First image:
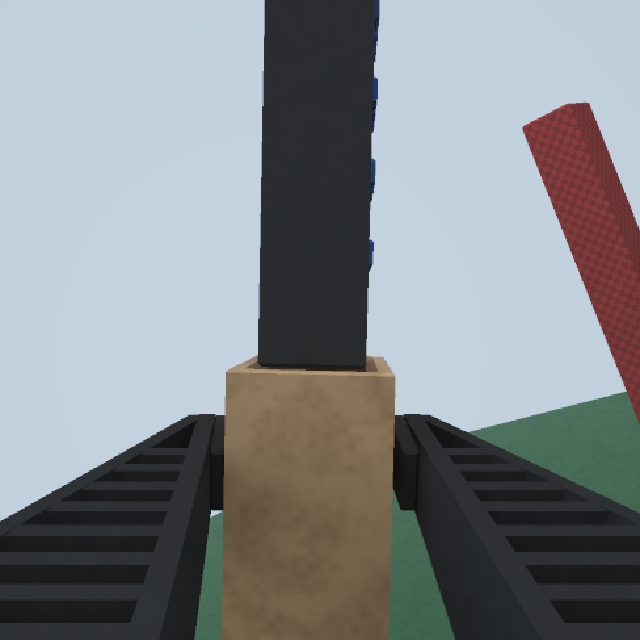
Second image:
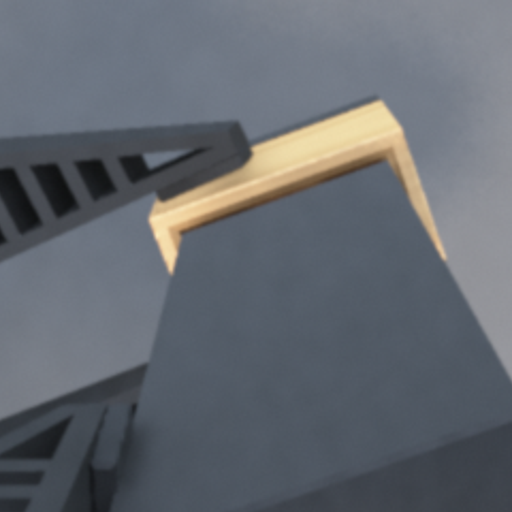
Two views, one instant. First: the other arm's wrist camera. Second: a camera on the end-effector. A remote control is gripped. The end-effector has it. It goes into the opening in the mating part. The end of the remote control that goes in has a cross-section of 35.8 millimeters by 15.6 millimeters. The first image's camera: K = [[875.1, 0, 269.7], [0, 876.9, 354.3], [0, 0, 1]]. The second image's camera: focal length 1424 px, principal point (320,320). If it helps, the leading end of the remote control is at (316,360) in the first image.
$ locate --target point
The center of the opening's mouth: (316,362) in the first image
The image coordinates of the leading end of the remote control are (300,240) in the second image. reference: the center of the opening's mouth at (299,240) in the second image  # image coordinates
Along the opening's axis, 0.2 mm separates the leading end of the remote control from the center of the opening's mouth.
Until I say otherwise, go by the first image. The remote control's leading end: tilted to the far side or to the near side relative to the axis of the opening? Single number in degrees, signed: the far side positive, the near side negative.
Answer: 0
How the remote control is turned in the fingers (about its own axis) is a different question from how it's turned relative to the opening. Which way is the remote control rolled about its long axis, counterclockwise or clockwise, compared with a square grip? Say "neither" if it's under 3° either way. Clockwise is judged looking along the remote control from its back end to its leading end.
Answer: Counterclockwise
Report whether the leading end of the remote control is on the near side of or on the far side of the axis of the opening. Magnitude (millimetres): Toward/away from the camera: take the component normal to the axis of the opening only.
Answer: 0 mm
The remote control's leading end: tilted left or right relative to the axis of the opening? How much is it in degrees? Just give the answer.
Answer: 0°
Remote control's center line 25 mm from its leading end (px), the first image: (320,207)
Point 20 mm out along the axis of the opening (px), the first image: (319,239)
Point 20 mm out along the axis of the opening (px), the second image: (302,267)
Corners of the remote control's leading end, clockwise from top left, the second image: (186,235), (385,163), (413,245), (217,315)
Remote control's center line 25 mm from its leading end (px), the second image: (305,275)
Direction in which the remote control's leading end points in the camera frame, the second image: [-0.04, -0.26, 0.96]
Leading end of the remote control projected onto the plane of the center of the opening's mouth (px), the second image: (300,240)
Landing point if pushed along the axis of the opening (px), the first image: (316,362)
